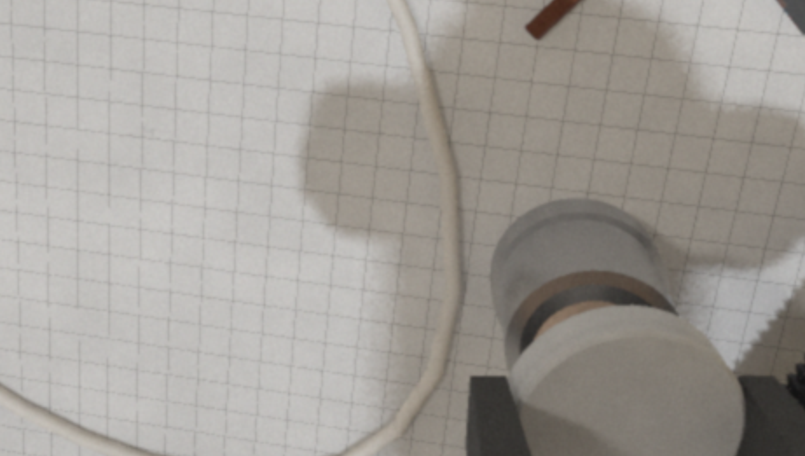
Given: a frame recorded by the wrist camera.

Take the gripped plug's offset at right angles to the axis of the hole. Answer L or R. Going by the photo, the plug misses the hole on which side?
L
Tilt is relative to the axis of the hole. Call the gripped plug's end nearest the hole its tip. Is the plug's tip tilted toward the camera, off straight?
Yes.
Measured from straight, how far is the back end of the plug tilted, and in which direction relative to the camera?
5°, away from the camera
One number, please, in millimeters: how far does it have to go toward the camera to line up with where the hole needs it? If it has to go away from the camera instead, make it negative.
-1.4 mm
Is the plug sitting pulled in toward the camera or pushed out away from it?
Pulled in toward the camera, 1.4 mm.
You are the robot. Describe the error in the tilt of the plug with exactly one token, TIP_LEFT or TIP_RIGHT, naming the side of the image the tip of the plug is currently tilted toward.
TIP_LEFT
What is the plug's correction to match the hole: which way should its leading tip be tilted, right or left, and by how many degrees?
Right, 7 degrees
